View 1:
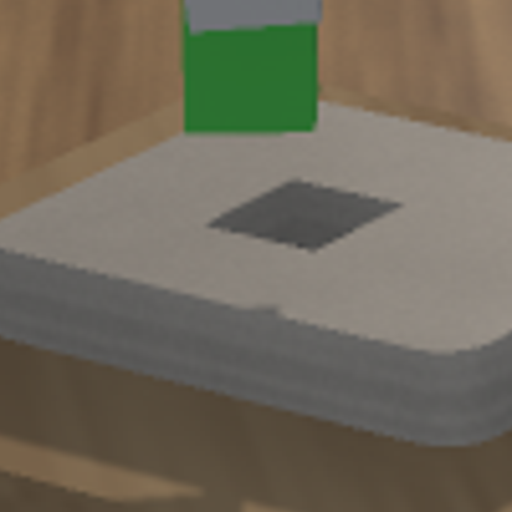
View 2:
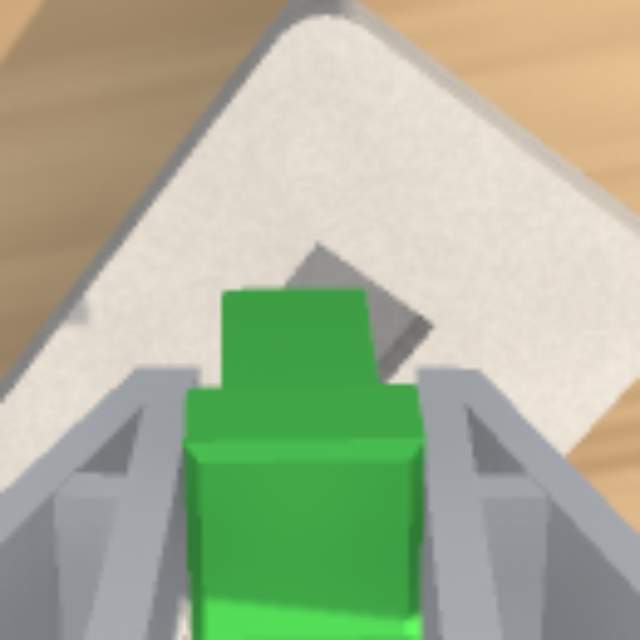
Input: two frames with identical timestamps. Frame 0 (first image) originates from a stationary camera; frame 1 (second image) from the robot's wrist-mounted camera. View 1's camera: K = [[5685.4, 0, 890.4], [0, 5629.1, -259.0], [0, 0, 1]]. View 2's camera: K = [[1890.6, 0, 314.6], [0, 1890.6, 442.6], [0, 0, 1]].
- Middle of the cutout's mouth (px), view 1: [303, 214]
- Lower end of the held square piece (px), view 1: [252, 112]
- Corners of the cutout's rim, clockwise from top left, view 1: [202, 225], [293, 179], [404, 204], [314, 251]
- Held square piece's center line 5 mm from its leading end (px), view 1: [251, 59]
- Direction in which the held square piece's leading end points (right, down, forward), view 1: [0.00, 0.96, 0.27]
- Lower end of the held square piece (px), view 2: [294, 352]
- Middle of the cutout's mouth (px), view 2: [332, 339]
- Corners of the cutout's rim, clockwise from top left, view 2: [318, 242], [435, 325], [345, 431], [229, 352]
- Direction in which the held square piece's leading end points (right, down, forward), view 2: [-0.03, -0.48, 0.88]
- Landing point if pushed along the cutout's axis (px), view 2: [294, 299]
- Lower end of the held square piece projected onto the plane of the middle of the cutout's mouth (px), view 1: [260, 230]

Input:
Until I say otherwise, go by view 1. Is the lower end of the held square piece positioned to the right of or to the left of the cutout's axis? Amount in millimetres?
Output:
4 mm left

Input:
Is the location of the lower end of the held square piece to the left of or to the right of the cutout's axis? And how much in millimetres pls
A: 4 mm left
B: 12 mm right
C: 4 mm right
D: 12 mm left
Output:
A

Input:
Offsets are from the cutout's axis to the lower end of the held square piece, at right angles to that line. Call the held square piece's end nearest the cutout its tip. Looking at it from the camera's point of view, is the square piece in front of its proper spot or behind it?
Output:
front

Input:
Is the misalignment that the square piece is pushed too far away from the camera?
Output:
No
